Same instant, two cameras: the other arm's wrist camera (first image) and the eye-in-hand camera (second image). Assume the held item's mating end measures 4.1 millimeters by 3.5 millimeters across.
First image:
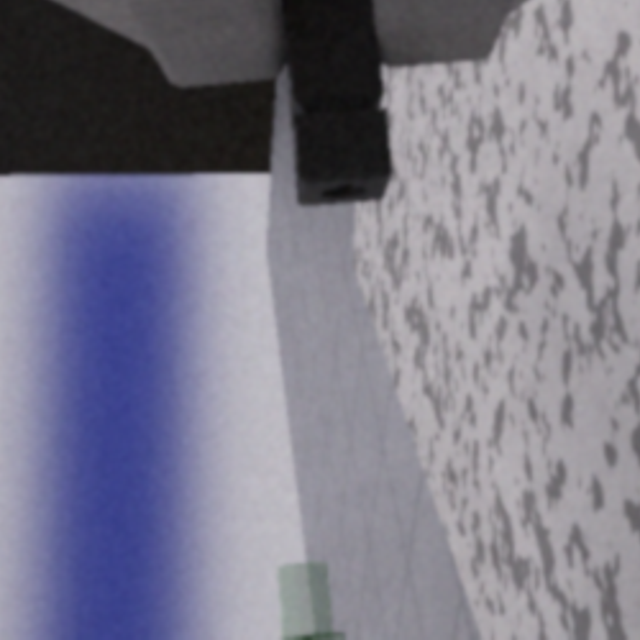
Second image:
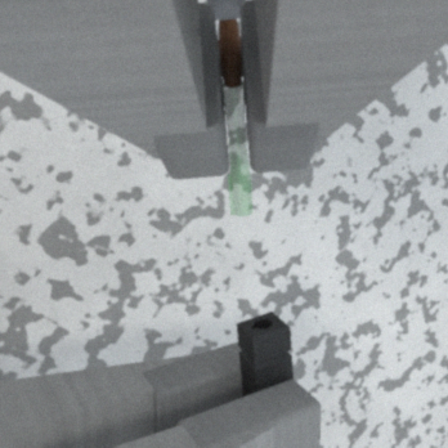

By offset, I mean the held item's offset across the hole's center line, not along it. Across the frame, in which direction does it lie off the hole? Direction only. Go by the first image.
left

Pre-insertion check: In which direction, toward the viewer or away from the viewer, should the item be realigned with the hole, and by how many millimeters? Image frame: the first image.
Away from the viewer, 5.5 mm

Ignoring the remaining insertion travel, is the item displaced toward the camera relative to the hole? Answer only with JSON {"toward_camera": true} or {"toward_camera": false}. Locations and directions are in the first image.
{"toward_camera": true}
